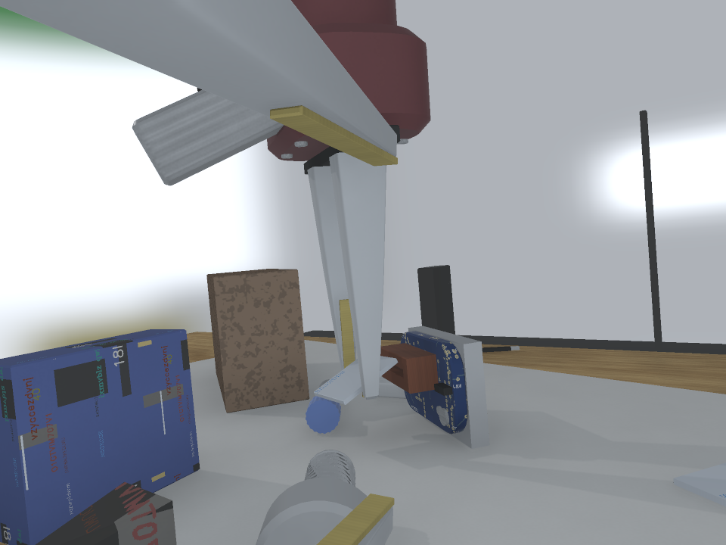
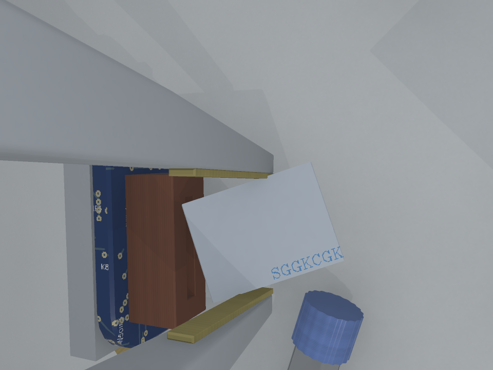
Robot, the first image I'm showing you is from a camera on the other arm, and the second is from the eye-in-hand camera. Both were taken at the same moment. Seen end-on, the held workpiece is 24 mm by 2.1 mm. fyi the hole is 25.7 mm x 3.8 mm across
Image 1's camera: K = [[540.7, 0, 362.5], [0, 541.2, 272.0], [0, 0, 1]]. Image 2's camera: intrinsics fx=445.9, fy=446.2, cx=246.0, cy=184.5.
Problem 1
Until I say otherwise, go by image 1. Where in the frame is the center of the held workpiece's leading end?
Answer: (380, 357)
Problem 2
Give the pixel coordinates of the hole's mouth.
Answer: (393, 368)
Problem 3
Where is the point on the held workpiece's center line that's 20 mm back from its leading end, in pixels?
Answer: (349, 382)
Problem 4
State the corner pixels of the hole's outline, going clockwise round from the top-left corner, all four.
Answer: (383, 359), (402, 369), (403, 378), (384, 367)
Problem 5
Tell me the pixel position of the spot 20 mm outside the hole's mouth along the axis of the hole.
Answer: (351, 375)
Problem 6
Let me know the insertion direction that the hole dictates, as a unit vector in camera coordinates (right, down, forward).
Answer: [0.95, -0.09, 0.29]
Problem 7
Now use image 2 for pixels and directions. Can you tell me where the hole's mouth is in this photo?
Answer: (190, 247)
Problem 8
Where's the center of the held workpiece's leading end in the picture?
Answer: (197, 253)
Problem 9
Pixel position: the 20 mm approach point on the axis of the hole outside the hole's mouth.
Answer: (264, 253)
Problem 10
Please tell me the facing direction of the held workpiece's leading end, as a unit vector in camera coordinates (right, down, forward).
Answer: [-0.95, 0.31, 0.03]
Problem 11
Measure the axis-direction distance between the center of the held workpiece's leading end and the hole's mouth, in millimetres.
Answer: 5.5
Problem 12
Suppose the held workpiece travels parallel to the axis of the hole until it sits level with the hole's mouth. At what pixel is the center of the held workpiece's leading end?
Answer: (177, 251)
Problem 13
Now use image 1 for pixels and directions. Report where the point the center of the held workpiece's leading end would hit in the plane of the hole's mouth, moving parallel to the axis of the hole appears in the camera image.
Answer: (392, 355)
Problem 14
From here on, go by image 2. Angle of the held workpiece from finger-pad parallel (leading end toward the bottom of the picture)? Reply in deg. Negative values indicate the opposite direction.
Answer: 19
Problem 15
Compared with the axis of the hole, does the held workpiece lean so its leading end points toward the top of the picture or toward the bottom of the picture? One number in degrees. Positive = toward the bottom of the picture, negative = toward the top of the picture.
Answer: 22
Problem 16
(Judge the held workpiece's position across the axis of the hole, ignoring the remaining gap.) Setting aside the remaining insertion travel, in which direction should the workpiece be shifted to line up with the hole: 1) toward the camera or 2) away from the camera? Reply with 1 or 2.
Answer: 2
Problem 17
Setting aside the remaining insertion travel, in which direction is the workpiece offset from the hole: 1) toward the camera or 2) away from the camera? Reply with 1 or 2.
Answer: 1
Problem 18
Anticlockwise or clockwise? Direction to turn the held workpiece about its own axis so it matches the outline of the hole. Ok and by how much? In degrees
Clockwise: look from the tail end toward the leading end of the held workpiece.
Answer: 3° anticlockwise
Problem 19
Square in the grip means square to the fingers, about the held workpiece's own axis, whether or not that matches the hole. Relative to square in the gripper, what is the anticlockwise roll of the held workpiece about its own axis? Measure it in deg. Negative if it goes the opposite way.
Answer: -4
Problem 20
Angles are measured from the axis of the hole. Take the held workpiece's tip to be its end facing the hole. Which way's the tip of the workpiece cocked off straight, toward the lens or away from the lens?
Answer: Toward
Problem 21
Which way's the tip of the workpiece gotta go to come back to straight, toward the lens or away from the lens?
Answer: Away
